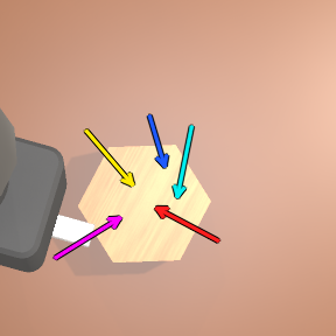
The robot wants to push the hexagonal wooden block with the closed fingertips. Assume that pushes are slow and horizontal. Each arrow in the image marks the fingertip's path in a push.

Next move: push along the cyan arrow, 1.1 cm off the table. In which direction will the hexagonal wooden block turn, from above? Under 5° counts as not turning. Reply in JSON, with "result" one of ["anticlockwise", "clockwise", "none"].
{"result": "clockwise"}
